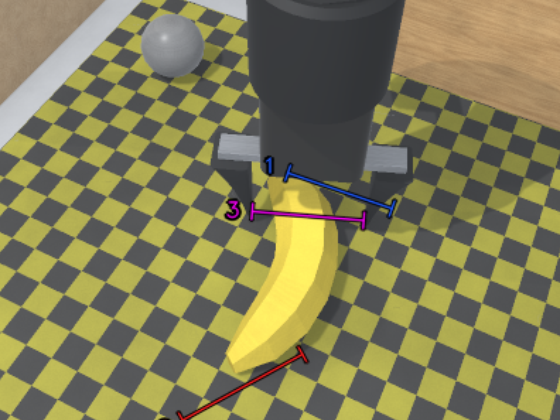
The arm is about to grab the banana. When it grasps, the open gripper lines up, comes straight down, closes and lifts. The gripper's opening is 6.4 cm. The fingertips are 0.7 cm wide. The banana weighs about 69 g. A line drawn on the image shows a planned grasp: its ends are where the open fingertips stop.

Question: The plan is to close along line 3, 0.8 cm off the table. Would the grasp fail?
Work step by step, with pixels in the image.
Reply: Open fingertips: (252, 211) and (363, 220)
Way in: clear.
The fingers overlap it by 2.1 cm from their tips.
Width at the pads: 3.4 cm
Once gripped, the pads press on it about 10° from head-on.
Weight: about 69 g
Center of mass: (294, 260), 3.2 cm horizontally from the middle of where it's gripped
The pads can hold that.
Answer: No
